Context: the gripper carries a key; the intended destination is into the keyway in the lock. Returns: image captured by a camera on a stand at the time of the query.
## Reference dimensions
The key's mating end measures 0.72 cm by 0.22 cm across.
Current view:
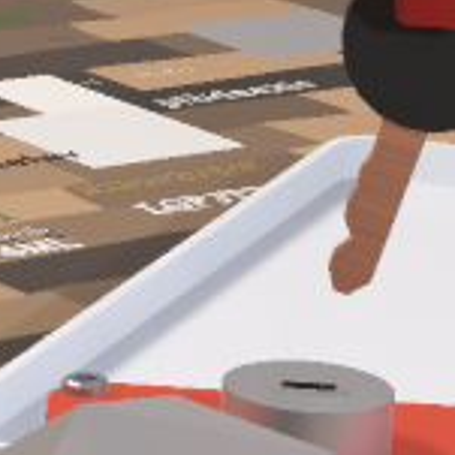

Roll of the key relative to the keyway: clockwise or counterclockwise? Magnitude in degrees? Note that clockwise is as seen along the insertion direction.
Unclear from this view: somewhere between 13.0° clockwise and 16.0° counterclockwise. A closer look or another angle would help.
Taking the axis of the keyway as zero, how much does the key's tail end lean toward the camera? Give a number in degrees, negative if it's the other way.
3.0
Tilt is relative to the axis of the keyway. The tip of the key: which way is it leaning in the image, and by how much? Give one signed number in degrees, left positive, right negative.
15.9°
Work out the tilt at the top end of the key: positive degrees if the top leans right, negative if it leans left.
+15.9°
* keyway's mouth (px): x=308, y=386
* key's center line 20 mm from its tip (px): x=387, y=166
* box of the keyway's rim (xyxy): [280, 381, 336, 391]
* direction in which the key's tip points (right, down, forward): [-0.32, 0.92, 0.23]
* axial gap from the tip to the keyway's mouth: 15 mm
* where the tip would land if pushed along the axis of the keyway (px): x=333, y=387
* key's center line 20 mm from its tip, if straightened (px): x=349, y=156
